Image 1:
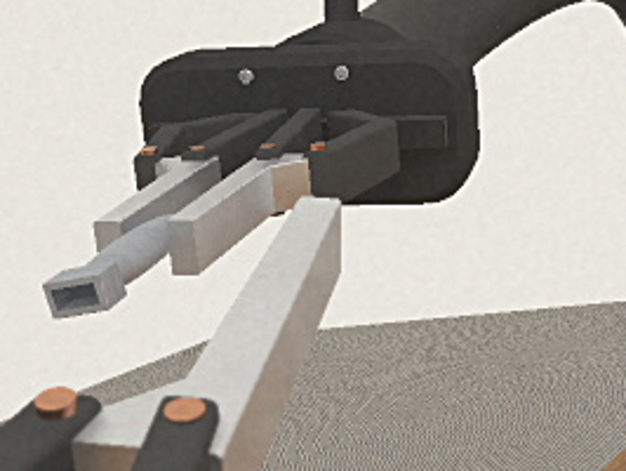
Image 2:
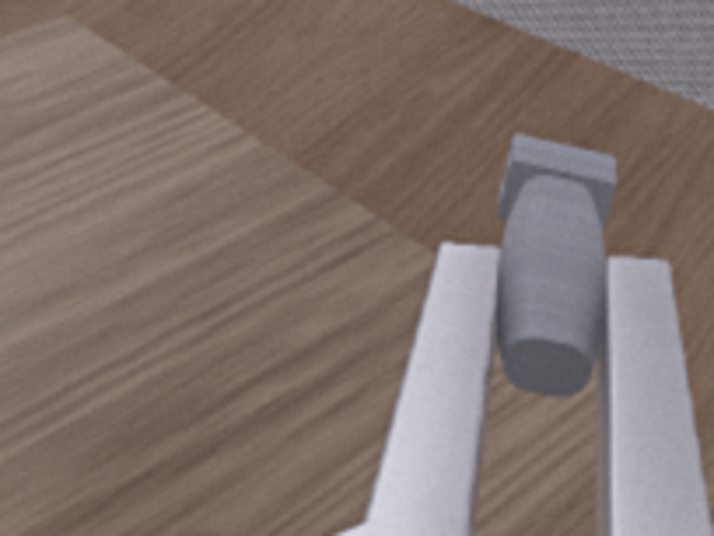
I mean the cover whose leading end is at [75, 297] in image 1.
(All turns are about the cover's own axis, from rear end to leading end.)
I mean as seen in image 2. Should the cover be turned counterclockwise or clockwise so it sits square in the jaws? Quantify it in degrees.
counterclockwise, 9 degrees
